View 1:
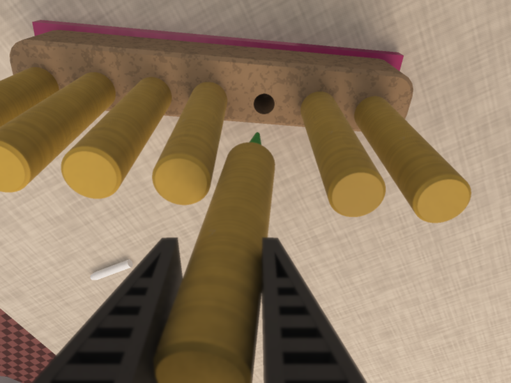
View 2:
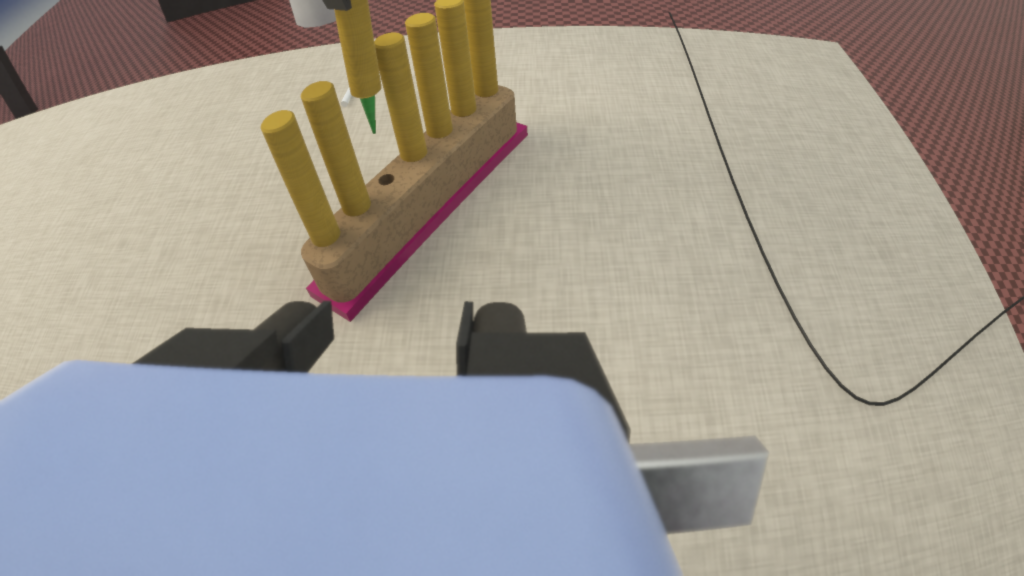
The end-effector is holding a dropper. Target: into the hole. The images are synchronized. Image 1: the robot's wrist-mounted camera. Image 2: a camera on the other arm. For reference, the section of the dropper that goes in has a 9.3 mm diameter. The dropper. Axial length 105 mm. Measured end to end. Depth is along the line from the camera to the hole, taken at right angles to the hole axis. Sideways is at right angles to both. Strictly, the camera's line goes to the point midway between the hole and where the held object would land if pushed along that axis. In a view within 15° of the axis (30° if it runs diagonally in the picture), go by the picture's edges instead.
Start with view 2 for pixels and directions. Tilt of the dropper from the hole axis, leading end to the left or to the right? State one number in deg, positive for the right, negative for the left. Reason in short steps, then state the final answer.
Leading end at (374, 133)
50 mm back along its center line: (358, 50)
If it were straight, that would be at (353, 54)
The difference has a component of 6.6 px to the right
At about 2.03 px/mm, that's 6.6 / 2.03 = 3.3 mm
Its back end leans asin(3.3 / 50) = 4° that way, so its leading end points to the left
=> -4
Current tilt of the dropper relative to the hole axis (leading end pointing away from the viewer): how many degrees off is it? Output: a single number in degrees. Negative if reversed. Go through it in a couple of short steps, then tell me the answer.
Leading end at (374, 133)
50 mm back along its center line: (358, 50)
If it were straight, that would be at (353, 54)
The difference has a component of 3.0 px away from the viewer
At about 0.87 px/mm, that's 3.0 / 0.87 = 3.4 mm
Its back end leans asin(3.4 / 50) = 4° that way, so its leading end points toward the viewer
=> -4
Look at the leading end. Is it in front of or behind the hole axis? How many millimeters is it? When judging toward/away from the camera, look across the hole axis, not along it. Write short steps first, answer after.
View 2: leading end at (374, 133), hole at (386, 179)
View 1: leading end at (257, 134), hole at (264, 104)
Let g be the gap along the axis, d the offset away from view 2's camera, and s the offset to the right in view 2
s ≈ 0.7 mm
In view 2 it looks 26.4 mm out along the axis: 0.77 g + 0.64 d = 26.4
In view 1 it looks -3.5 mm across the axis (right is positive): -0.73 d - 0.68 s = -3.5
Solving: g = 30.8 mm, d = 4.1 mm
=> behind, 4.1 mm
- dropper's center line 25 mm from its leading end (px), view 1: (251, 162)
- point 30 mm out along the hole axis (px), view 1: (265, 127)
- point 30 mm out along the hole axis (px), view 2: (374, 138)
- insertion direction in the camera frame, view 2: [0.05, 0.60, 0.80]
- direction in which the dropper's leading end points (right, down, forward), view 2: [0.01, 0.66, 0.75]
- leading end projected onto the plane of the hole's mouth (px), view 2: (386, 174)
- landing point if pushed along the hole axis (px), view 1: (257, 109)
